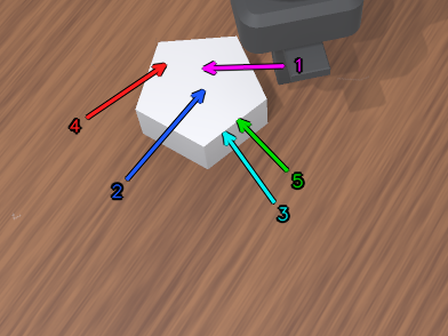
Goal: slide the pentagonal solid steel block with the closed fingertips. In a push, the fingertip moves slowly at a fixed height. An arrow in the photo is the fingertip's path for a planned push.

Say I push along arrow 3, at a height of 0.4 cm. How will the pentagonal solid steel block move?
It slides along with almost no turn.
